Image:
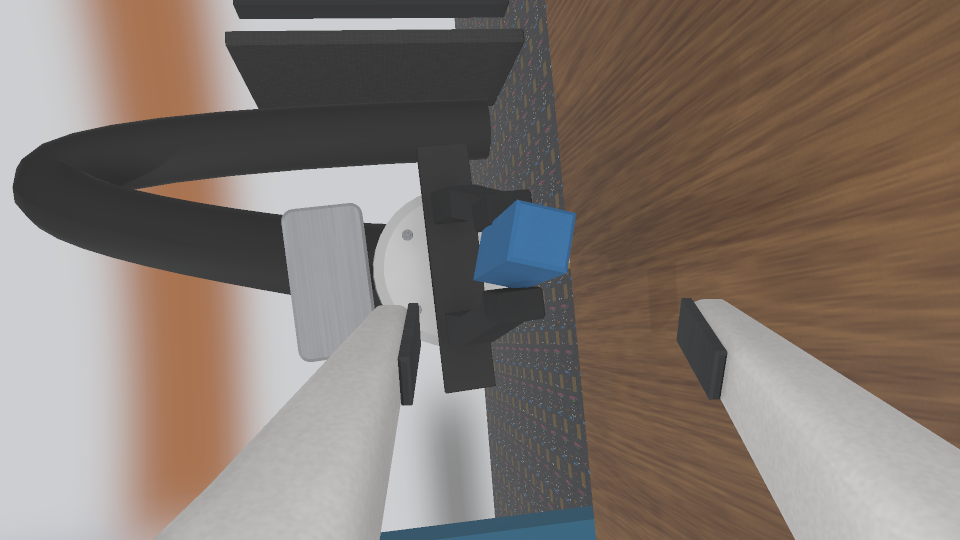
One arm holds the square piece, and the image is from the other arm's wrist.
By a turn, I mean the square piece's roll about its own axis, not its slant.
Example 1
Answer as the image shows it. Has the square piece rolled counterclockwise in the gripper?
no
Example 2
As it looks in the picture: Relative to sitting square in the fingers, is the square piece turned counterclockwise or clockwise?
clockwise
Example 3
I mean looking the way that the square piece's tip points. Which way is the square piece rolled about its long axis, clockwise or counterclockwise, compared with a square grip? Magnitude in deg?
counterclockwise, 18 degrees
